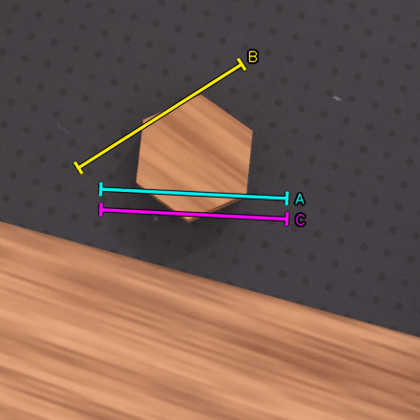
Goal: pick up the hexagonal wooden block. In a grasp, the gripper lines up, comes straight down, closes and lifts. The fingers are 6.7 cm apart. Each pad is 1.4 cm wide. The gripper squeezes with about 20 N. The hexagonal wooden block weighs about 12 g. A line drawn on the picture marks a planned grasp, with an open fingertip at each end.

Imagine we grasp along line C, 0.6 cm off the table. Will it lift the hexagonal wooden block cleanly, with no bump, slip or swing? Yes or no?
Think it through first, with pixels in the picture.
Open fingertips: [100, 209] and [286, 219]
Way in: clear.
The fingers overlap it by 0.9 cm from their tips.
They meet a corner or a slope.
That's too steep for friction to hold.
Answer: No
